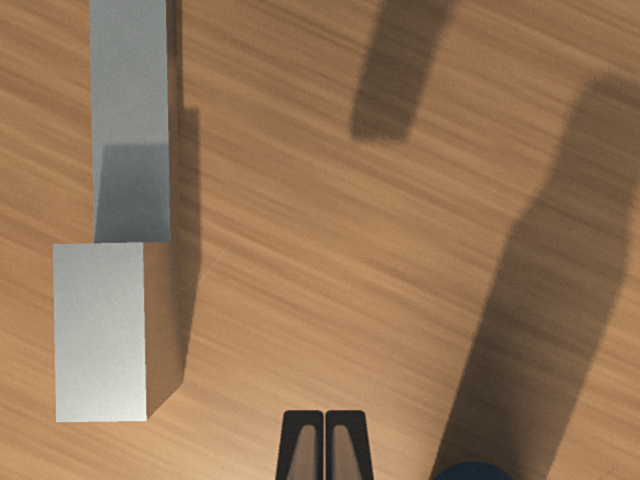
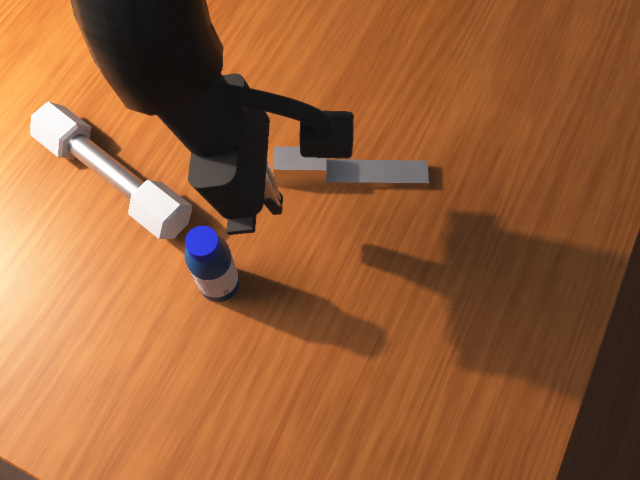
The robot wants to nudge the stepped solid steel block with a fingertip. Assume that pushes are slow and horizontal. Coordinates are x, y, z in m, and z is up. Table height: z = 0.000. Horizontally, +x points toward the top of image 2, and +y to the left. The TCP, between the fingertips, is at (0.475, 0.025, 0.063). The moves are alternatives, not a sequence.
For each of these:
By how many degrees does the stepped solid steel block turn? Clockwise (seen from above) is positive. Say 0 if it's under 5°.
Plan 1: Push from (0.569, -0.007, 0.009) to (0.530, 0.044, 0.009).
-19
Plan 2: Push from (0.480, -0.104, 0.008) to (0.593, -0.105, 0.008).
-37
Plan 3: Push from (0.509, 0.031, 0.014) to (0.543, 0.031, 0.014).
14
